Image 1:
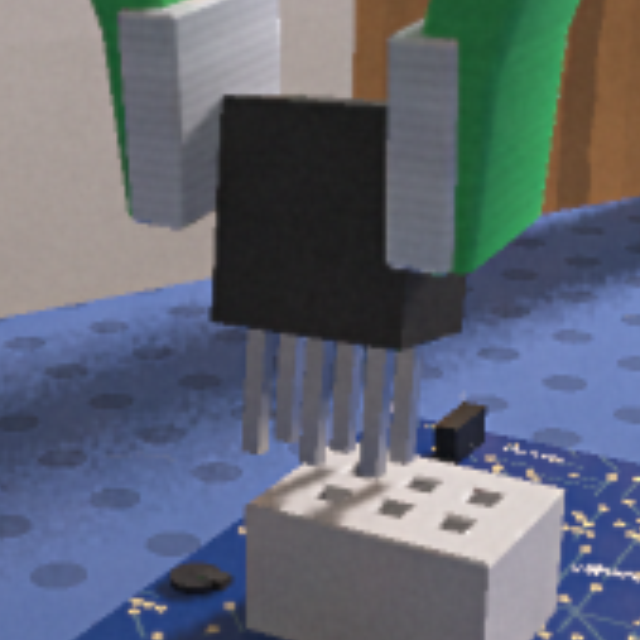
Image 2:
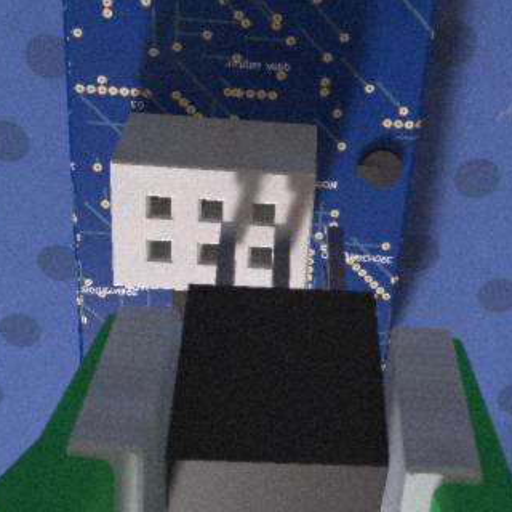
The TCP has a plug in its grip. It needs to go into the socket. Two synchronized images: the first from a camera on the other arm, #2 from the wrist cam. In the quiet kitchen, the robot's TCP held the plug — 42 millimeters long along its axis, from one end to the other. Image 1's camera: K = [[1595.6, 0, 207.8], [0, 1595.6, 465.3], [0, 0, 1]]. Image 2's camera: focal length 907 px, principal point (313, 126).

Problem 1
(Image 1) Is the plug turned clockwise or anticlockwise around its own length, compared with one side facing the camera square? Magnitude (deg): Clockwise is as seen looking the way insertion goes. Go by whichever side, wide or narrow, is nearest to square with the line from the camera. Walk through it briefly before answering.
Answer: Across its leading end, its midline runs from (262, 444) to (395, 470)
Square to the camera, that would run from (252, 451) to (403, 461)
So it's rolled about 27° clockwise
So: Clockwise, 27°
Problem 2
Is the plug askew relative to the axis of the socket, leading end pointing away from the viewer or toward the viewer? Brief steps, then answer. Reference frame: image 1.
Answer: If it were straight, the plug would be seen about 66° from end-on
It's seen about 76° from end-on
Its rear end leans 76 - 66 = 10° away from the viewer, so its leading end points toward the viewer
So: Toward
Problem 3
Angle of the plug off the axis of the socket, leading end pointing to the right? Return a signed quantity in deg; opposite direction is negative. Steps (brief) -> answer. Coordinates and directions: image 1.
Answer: Leading end at (327, 456)
30 mm back along its center line: (344, 209)
If it were straight, that would be at (331, 216)
The difference has a component of 12.1 px to the right
At about 8.65 px/mm, that's 12.1 / 8.65 = 1.4 mm
Its rear end leans asin(1.4 / 30) = 3° that way, so its leading end points to the left
So: -3
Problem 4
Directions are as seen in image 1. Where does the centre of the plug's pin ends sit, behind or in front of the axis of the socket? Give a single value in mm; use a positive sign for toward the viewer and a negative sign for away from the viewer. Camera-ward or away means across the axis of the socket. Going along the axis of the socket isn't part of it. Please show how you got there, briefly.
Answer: Image 1: leading end at (327, 456), socket at (406, 495)
Image 2: leading end at (280, 249), socket at (211, 232)
Let g be the gap along the axis, d the offset away from image 1's camera, and s the offset to the right in image 1
s ≈ -9.6 mm
In image 1 it looks 4.3 mm out along the axis: 0.91 g + 0.42 d + 0.01 s = 4.3
In image 2 it looks 10.9 mm across the axis (right is positive): 0.56 d - 0.83 s = 10.9
Solving: g = 2.4 mm, d = 5.2 mm
So: -5.2
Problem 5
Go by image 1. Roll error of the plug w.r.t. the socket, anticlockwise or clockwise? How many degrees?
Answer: 0°
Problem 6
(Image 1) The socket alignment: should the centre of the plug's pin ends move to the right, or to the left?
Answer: Right
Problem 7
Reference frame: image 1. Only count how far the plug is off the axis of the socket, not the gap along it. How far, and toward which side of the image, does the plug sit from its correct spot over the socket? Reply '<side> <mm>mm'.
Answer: left 9.6mm
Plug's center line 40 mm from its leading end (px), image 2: (275, 486)
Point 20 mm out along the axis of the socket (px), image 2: (195, 313)
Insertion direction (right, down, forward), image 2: [0.01, -0.44, 0.90]
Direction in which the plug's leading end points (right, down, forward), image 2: [-0.01, -0.59, 0.81]
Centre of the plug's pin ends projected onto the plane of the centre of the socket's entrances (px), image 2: (281, 240)
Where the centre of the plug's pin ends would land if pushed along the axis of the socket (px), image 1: (327, 474)
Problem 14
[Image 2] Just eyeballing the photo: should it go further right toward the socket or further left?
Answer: It should go further left.
